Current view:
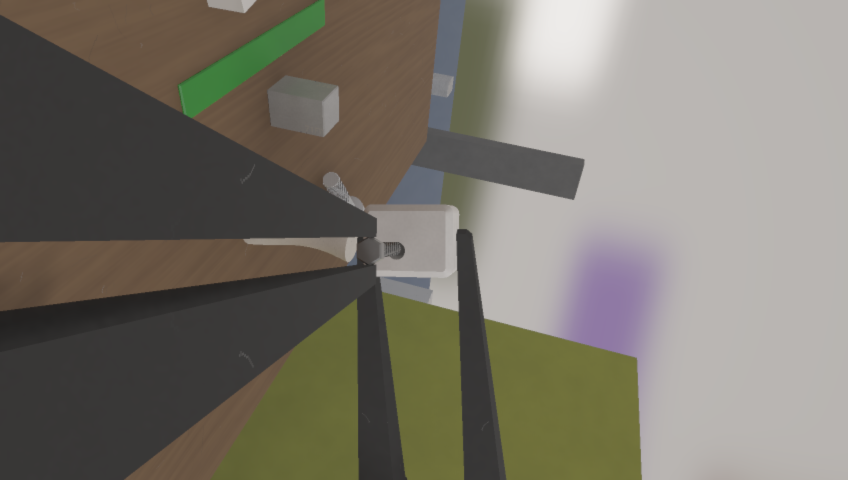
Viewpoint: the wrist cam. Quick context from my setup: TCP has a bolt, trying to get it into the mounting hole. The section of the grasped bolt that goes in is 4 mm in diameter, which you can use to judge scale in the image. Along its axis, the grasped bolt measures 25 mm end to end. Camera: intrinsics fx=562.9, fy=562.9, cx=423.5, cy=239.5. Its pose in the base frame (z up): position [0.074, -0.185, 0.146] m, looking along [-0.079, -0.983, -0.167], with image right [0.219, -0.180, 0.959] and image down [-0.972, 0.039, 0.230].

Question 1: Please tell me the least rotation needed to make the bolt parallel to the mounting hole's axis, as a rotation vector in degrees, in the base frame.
[2, 0, 1]
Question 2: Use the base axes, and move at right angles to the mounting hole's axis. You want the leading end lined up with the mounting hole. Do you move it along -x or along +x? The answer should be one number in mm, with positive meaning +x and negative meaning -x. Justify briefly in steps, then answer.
Move right ≈ -0.8 mm, along [0.22, -0.01, 0.97]
Move toward the bottom of the picture ≈ 0.9 mm, along [-0.97, 0.00, 0.22]
x: -0.8 × 0.22 + 0.9 × -0.97 = -1.0 mm
Final answer: -1.0
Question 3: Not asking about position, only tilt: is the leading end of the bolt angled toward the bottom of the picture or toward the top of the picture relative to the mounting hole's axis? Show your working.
Leading end at (394, 248)
20 mm back along its center line: (373, 250)
If it were straight, that would be at (376, 253)
The difference has a component of 2.7 px toward the top of the picture
At about 4.03 px/mm, that's 2.7 / 4.03 = 0.7 mm
Its back end leans asin(0.7 / 20) = 2° that way, so its leading end points toward the bottom of the picture
Final answer: down
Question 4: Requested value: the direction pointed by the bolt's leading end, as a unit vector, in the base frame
[-0.03, -1.00, 0.03]
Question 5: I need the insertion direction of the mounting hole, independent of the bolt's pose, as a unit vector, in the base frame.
[0.00, -1.00, -0.01]
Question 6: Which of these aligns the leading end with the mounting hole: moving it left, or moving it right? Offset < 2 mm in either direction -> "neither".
neither
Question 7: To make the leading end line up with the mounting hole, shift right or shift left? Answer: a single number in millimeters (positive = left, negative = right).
0.8
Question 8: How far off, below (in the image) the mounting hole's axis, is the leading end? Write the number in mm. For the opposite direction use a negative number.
-0.9
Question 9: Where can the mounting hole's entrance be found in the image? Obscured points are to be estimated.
(396, 250)
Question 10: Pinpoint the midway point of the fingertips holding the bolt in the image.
(369, 250)
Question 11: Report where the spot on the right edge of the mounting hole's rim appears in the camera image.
(405, 250)
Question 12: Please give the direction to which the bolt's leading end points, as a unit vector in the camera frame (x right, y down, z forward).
[0.20, -0.01, 0.98]
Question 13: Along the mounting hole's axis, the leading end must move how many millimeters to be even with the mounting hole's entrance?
Hard to tell from nearly end-on: probably 0 to 11 mm. A side view would help.
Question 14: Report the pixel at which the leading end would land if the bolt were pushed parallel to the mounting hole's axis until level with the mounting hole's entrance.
(398, 247)
